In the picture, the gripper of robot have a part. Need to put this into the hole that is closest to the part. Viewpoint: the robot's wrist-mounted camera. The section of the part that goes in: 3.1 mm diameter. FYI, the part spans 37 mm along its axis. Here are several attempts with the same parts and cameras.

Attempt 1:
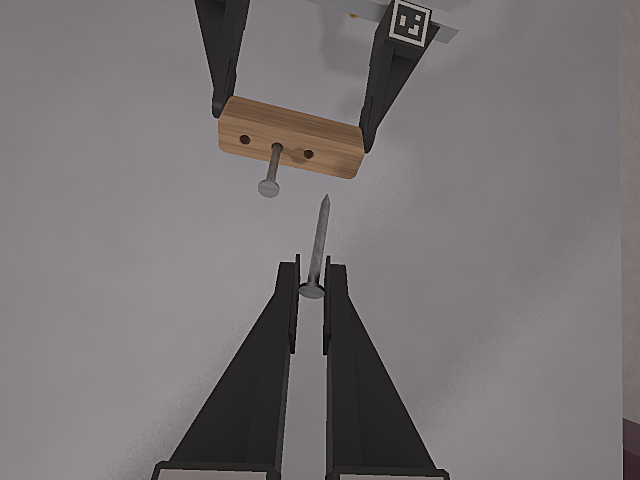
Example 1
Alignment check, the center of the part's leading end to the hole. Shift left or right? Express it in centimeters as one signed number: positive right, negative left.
-0.73

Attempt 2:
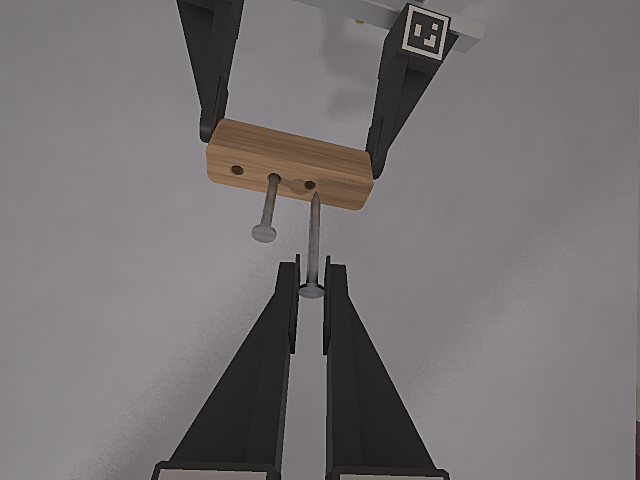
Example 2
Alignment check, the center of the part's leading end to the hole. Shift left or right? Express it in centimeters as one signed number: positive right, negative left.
-0.22

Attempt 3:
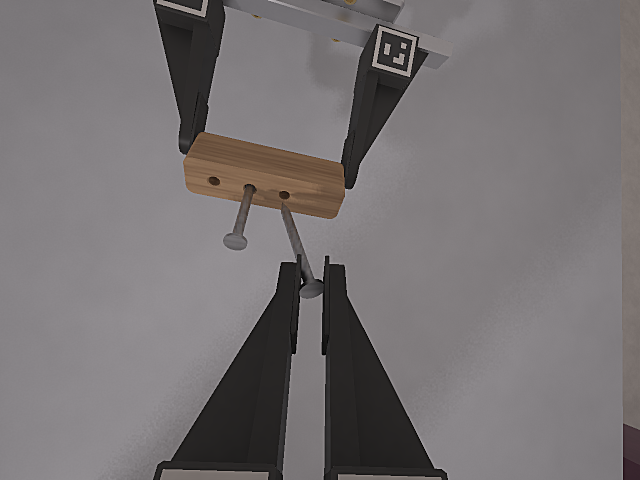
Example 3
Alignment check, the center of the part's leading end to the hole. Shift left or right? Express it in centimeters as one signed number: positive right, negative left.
0.02

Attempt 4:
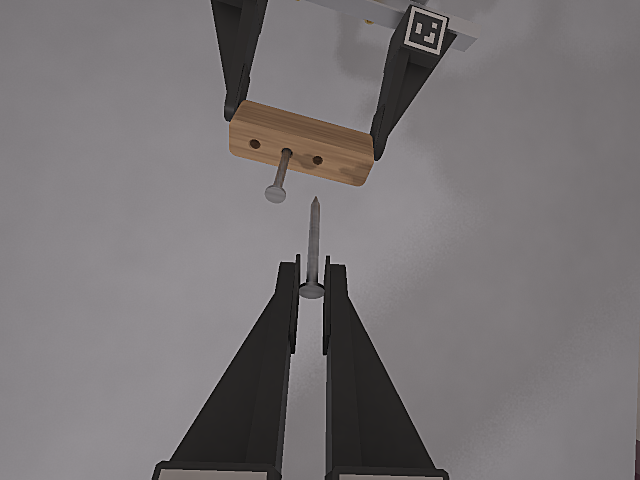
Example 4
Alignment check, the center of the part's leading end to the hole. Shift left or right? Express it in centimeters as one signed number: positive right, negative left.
-0.11

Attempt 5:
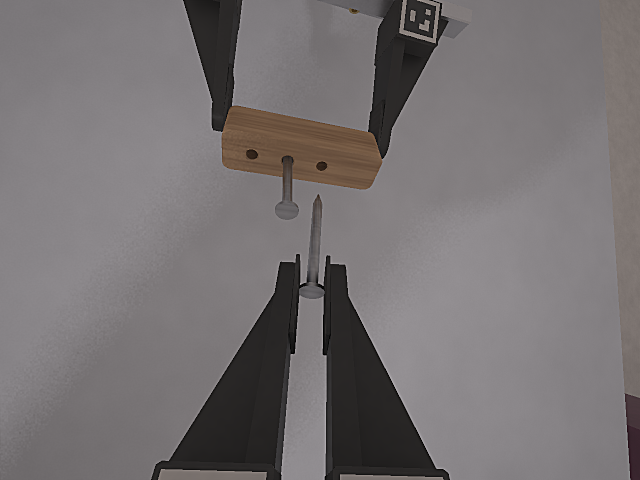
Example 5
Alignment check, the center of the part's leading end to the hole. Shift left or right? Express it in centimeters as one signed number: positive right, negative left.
0.21

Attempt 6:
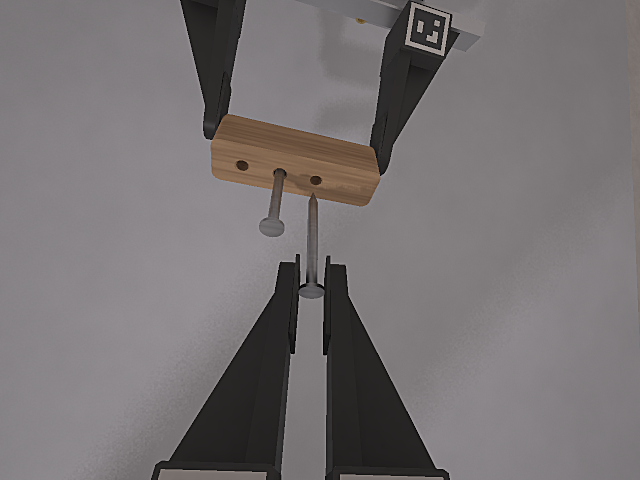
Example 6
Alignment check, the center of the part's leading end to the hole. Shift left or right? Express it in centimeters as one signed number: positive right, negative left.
0.08

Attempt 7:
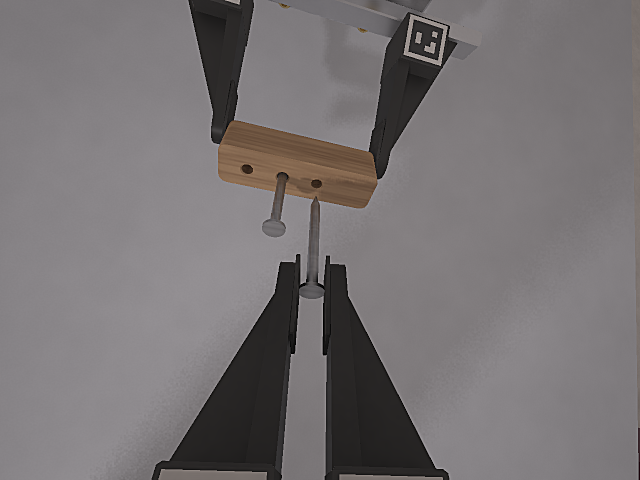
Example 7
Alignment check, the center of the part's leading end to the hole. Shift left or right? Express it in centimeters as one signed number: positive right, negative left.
0.00

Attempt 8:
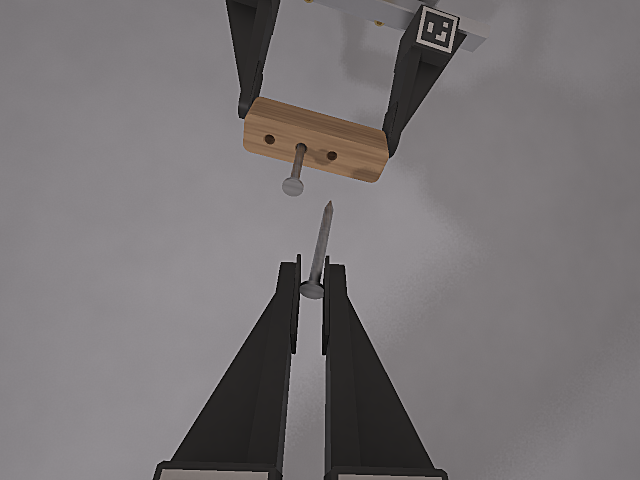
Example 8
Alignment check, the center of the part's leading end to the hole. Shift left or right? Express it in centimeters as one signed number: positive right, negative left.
-0.06
